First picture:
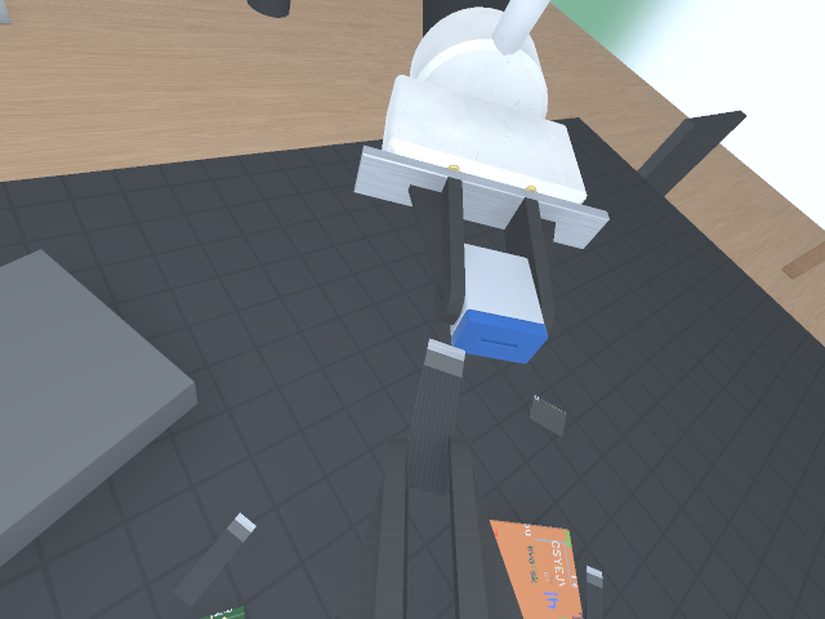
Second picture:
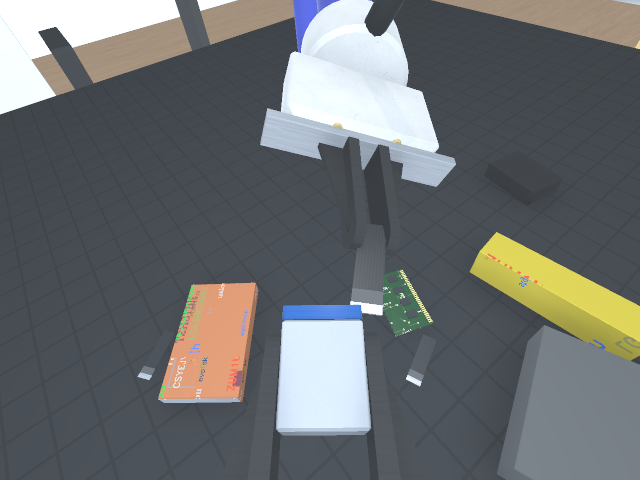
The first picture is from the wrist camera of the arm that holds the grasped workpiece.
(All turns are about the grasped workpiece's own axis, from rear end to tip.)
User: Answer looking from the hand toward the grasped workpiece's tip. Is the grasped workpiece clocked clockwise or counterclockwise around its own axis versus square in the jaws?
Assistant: clockwise
